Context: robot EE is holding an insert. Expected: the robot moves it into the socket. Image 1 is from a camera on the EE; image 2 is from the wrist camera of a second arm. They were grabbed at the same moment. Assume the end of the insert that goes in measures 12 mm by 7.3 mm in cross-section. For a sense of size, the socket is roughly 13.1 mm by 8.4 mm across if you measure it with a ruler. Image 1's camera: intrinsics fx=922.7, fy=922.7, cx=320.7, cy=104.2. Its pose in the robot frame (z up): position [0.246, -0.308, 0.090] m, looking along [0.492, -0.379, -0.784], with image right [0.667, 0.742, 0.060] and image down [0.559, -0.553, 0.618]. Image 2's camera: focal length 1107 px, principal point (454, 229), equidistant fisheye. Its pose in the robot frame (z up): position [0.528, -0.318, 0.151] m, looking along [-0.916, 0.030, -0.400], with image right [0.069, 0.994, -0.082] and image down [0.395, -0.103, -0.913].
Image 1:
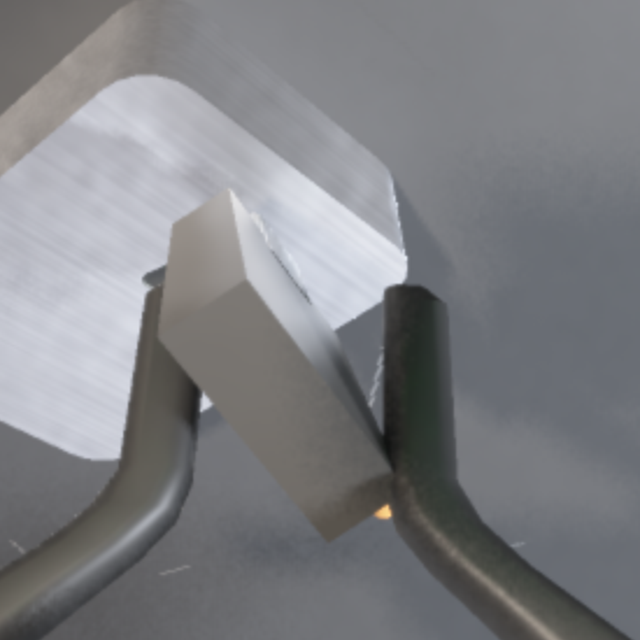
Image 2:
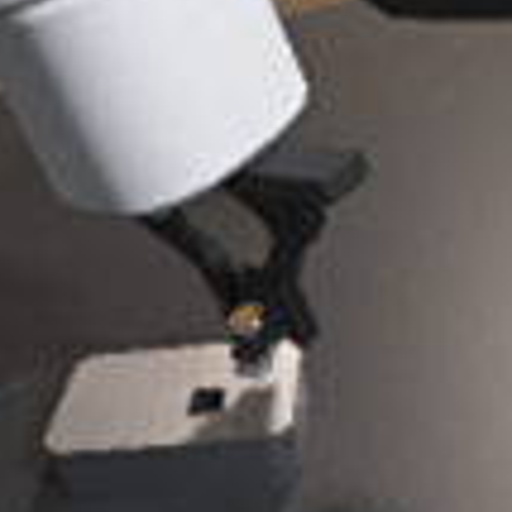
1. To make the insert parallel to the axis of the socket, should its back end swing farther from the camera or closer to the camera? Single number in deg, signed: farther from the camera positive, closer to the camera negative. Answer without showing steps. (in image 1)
21

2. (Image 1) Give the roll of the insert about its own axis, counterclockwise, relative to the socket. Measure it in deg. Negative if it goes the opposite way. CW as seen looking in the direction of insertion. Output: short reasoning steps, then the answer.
Across its tip, its midline runs from (225, 273) to (278, 239)
Matched to the socket, that would run from (229, 278) to (273, 235)
So it's rolled about 13° clockwise
Answer: -13

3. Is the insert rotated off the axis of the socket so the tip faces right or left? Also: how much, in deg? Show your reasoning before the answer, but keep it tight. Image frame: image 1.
Tip at (251, 256)
20 mm back along its center line: (275, 356)
If it were straight, that would be at (251, 417)
The difference has a component of 20.1 px right
At about 10.92 px/mm, that's 20.1 / 10.92 = 1.8 mm
Its back end leans asin(1.8 / 20) = 5° that way, so its tip points left
Answer: 5° left

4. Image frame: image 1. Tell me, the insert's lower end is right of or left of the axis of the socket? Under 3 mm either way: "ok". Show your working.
Tip at (251, 256), socket at (203, 289)
Gap along the axis ≈ 4.8 mm
Pushed straight in, it lands at (251, 225)
Its miss has a component of 46.5 px right
Scale that way ≈ 8.53 px/mm
Offset = 46.5 / 8.53 = 5.5 mm
Answer: Right

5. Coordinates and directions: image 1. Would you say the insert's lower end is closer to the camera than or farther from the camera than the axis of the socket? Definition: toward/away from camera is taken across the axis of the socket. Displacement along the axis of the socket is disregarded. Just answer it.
Closer

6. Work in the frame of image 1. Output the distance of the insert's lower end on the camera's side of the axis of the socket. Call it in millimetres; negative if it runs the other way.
11.1
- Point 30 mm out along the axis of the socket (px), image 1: (190, 532)
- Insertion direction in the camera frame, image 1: [-0.06, -0.62, 0.78]
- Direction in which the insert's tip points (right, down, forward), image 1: [-0.18, -0.29, 0.94]
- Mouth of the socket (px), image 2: (207, 401)
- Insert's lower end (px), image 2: (253, 371)
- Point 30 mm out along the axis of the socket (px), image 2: (183, 289)
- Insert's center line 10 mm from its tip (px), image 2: (260, 333)
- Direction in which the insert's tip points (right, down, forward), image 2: [-0.23, 0.95, 0.20]
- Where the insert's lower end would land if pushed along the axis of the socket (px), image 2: (256, 389)

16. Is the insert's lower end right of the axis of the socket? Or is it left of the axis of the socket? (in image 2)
Right

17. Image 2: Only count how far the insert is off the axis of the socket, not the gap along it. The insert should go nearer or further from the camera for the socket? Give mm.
Nearer, 1.1 mm.

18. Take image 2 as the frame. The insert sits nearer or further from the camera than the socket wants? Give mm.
Further, 1.1 mm.

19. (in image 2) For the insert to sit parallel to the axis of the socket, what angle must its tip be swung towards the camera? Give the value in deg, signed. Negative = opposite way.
-7

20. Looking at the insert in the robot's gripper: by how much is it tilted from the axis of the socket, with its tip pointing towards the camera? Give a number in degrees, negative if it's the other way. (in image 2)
7
